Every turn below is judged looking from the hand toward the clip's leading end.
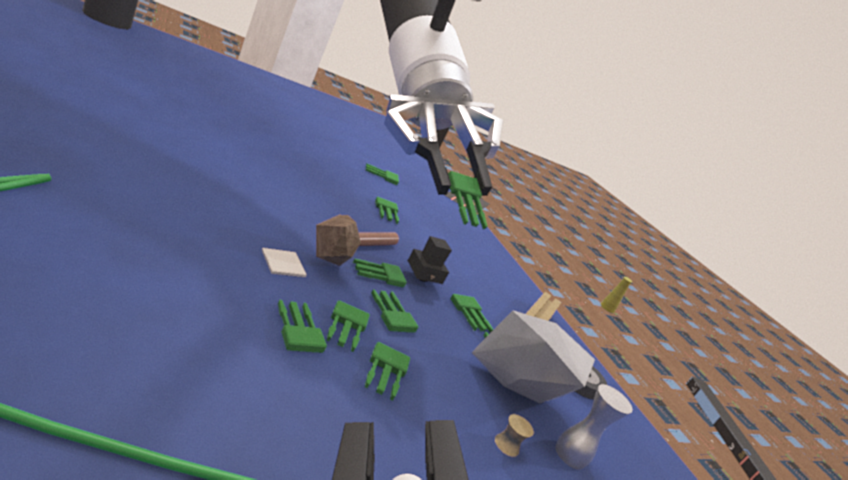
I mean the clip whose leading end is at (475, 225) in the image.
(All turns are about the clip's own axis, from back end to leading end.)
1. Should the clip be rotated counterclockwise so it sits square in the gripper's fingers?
no

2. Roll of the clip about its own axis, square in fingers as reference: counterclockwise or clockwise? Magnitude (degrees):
counterclockwise, 18°
